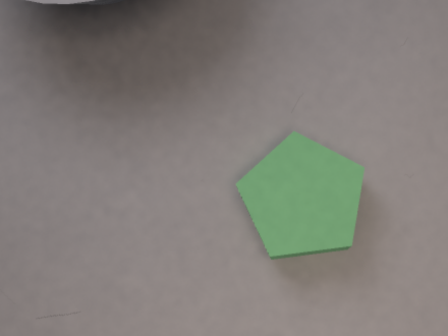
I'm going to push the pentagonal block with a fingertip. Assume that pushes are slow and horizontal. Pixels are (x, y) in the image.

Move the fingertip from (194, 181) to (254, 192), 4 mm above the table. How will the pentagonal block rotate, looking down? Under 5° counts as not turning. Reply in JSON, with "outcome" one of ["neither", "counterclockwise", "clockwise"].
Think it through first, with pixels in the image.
In the image, it goes mostly right.
The center of mass is at (302, 199).
The push's line passes through the center of mass.
Pushing right, through the center of mass, slides it with almost no turn.
Answer: {"outcome": "neither"}
